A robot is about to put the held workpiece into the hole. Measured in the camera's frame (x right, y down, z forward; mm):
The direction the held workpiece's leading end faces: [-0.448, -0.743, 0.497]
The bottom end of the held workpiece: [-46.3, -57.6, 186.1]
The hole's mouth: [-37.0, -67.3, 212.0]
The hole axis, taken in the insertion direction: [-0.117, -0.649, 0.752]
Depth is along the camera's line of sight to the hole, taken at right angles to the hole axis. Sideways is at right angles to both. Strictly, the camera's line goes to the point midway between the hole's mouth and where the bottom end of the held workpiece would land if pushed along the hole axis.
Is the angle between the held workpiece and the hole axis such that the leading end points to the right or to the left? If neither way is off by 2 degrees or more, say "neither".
Left

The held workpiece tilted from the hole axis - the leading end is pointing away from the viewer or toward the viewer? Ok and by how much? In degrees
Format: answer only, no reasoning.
10 degrees toward

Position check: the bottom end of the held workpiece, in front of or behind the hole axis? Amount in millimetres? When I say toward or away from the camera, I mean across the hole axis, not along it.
6.7 mm in front

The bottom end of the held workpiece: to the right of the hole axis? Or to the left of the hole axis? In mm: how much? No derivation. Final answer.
14.1 mm left
